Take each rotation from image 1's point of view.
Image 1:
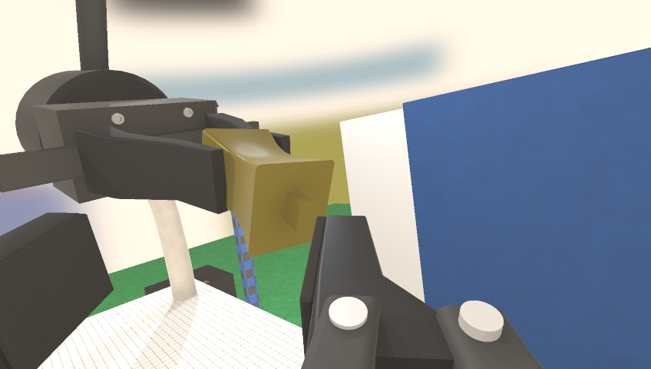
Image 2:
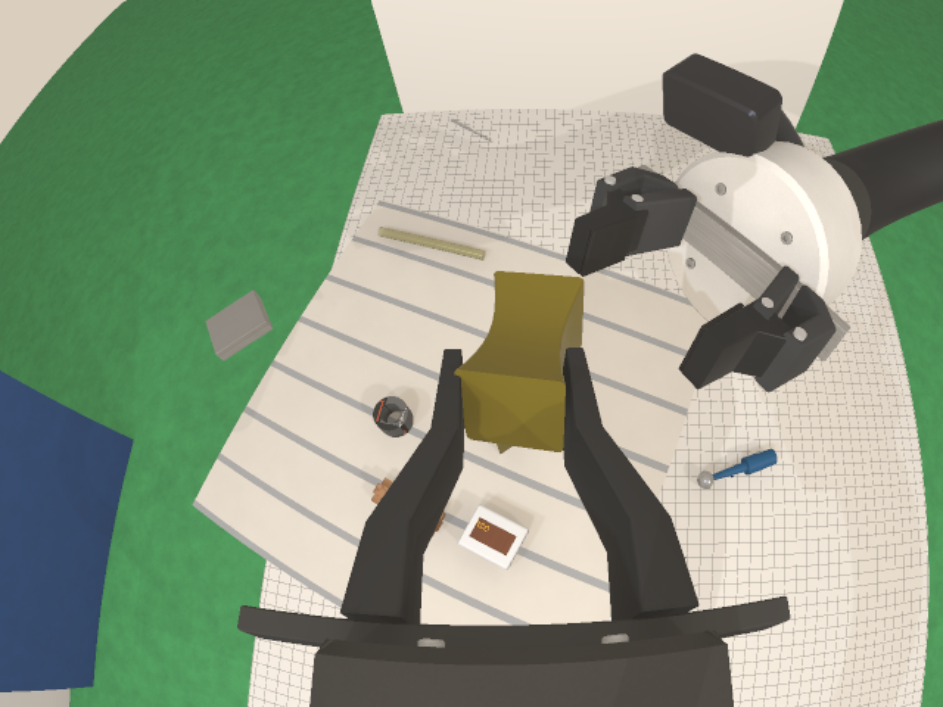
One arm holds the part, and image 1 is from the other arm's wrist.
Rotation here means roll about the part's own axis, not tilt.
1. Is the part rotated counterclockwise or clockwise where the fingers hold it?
Clockwise
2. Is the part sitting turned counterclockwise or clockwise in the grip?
Clockwise
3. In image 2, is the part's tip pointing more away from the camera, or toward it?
Away
